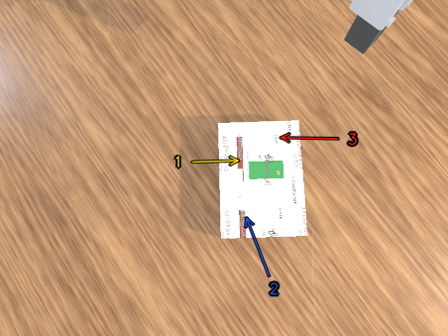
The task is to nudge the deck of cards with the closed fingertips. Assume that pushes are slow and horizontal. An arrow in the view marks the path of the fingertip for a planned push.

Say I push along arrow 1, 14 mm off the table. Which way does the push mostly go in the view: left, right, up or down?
right

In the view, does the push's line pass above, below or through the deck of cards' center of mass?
Above it

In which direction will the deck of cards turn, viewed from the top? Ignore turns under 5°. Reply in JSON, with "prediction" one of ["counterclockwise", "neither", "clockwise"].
{"prediction": "clockwise"}
